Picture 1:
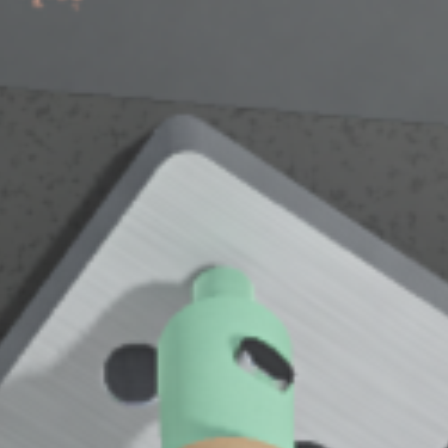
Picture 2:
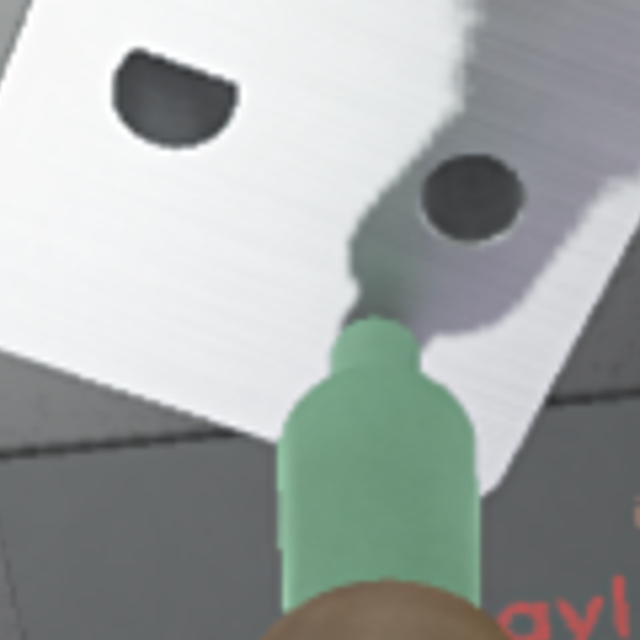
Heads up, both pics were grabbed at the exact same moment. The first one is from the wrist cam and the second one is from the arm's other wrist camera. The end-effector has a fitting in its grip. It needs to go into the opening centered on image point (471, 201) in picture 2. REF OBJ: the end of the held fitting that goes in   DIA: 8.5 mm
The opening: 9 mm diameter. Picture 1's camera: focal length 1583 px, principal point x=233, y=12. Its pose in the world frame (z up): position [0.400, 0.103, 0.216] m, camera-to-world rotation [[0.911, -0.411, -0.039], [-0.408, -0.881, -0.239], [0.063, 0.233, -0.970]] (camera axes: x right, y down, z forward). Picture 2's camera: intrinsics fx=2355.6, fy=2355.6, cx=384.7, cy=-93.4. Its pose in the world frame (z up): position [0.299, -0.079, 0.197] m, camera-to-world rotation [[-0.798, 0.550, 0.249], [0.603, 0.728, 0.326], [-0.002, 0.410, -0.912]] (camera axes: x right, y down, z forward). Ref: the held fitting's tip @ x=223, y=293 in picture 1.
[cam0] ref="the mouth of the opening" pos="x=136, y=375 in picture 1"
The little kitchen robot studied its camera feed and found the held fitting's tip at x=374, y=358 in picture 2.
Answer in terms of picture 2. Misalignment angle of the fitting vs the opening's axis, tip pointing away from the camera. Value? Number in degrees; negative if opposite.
6
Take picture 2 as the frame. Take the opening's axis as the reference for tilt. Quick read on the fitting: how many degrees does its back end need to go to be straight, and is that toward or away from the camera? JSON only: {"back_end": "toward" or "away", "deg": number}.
{"back_end": "away", "deg": 6}
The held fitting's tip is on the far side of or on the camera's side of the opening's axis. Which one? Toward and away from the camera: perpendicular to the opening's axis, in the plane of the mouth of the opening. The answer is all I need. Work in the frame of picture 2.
far side
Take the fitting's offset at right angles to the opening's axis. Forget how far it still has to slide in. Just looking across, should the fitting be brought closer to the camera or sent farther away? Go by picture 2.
closer
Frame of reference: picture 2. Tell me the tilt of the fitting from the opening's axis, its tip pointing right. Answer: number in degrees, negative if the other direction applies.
-1
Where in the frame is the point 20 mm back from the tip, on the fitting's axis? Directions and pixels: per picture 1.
x=225, y=373
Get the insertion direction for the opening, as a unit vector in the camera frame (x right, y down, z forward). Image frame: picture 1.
[-0.06, -0.23, 0.97]
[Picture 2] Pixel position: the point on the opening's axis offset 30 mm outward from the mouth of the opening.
x=484, y=405
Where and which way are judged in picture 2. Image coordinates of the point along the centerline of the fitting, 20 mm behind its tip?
x=378, y=479
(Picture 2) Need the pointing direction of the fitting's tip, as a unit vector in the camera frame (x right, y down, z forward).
[-0.02, -0.32, 0.95]
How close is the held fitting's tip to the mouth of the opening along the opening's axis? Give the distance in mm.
2 mm
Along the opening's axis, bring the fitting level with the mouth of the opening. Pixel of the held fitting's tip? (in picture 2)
x=374, y=342
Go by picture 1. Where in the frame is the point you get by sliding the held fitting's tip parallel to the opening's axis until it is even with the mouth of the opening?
x=222, y=286
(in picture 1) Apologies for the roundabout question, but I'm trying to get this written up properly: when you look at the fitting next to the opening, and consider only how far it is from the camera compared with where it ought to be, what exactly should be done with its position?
Move it farther from the camera
